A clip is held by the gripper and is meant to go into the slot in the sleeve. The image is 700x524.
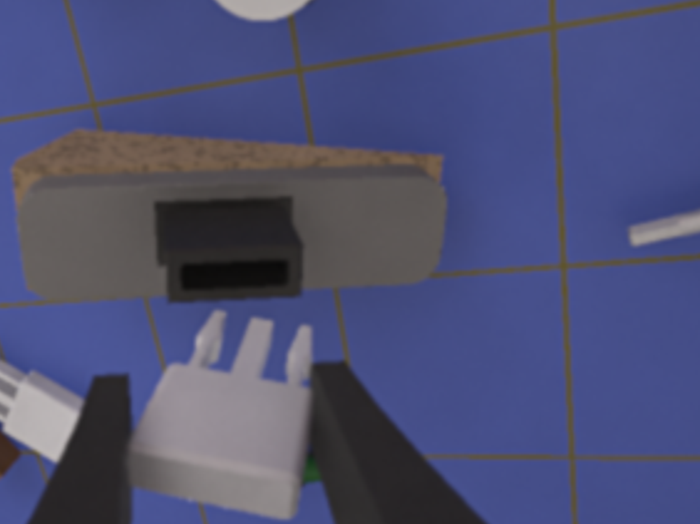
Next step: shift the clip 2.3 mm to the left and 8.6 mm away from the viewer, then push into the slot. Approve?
No. That move goes the wrong way. Tilt the clip's tail end 17° to the right and 5° away from the viewer, pivoting on its leading end. Twist it 5° anticlockwise, as seen from its tail end. Move the clip 2.3 mm to the left and 8.6 mm toward the viewer. Then slide it straight in.
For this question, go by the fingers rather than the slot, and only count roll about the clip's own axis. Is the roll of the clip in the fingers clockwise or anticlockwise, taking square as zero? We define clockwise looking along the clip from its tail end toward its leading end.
Clockwise
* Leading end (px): (261, 330)
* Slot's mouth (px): (235, 275)
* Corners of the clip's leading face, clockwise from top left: (214, 310), (312, 326), (308, 350), (212, 333)
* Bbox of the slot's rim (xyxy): [179, 258, 289, 291]
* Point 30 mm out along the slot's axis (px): (254, 350)
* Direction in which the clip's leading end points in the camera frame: [0.20, -0.38, 0.90]
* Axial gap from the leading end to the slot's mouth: 9.7 mm
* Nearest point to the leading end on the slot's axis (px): (240, 296)
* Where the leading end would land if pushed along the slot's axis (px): (255, 307)
